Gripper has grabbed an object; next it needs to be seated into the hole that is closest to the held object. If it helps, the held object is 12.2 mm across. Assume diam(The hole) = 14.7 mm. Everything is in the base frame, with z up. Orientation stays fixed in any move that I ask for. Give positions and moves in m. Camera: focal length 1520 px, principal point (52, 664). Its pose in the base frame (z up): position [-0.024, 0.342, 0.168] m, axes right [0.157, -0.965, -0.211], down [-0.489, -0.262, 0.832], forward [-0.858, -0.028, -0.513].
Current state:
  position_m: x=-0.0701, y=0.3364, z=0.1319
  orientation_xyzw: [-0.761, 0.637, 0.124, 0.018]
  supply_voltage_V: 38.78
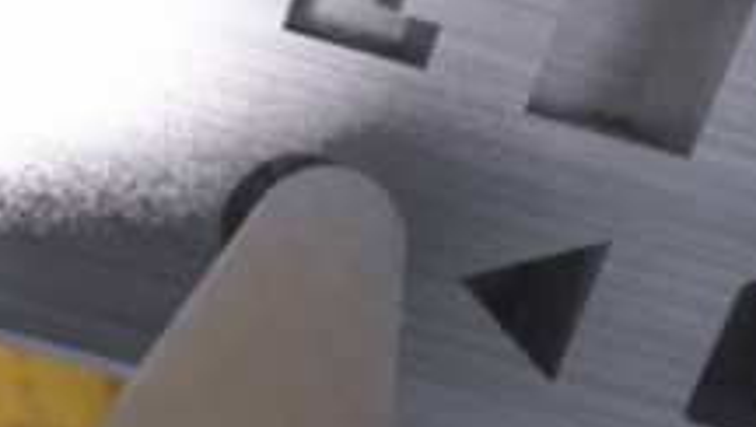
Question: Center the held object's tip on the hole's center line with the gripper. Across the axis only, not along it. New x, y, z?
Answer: x=-0.0734, y=0.3358, z=0.1341
